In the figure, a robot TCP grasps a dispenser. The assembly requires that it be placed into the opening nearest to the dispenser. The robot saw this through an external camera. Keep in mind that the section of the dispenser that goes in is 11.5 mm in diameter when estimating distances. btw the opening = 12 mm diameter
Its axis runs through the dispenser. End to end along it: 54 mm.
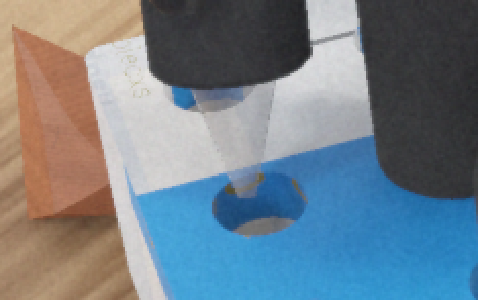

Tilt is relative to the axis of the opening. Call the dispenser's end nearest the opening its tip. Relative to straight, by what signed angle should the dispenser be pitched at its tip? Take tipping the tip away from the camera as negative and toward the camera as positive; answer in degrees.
-23.4°
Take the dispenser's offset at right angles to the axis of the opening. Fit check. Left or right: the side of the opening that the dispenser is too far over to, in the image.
Left
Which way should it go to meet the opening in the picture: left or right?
Right
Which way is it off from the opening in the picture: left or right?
Left
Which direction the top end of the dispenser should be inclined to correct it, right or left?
It should be inclined to the left.
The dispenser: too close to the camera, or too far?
Too far
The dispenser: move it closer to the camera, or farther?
Closer
